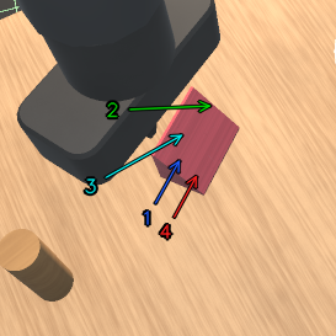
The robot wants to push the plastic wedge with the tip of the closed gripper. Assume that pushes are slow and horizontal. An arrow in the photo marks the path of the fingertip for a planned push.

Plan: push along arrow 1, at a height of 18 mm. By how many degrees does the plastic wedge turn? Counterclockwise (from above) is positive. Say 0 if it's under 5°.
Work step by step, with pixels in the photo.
The push goes from (155, 203) to (178, 161).
In the photo, it goes mostly up.
The center of mass is at (192, 141).
The push's line passes through the center of mass.
Pushing up, through the center of mass, slides it with almost no turn.
Answer: 0
